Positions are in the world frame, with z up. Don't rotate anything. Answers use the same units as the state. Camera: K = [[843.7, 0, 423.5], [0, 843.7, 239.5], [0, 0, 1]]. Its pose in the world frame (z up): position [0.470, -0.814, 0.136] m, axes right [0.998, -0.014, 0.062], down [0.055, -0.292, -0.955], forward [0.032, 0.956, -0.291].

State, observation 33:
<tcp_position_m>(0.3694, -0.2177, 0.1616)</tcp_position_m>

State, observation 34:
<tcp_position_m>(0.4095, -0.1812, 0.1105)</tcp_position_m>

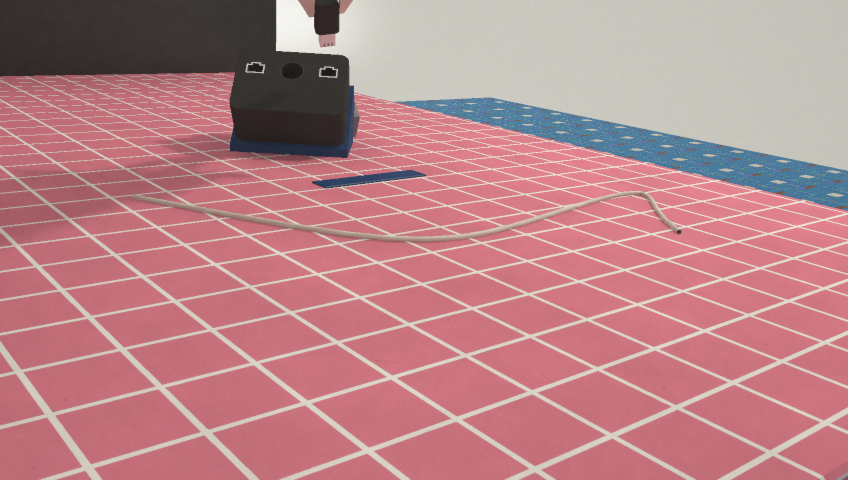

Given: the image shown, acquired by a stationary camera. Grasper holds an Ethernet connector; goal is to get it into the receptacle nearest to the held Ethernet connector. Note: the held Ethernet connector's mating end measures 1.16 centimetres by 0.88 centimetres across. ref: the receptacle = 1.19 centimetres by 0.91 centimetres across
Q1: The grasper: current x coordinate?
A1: 0.4095
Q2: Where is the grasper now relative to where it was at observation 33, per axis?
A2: (0.0401, 0.0365, -0.0511)
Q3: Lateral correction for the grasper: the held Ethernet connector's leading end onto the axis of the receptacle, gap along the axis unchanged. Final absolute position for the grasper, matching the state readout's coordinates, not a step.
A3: (0.4095, -0.1819, 0.1100)
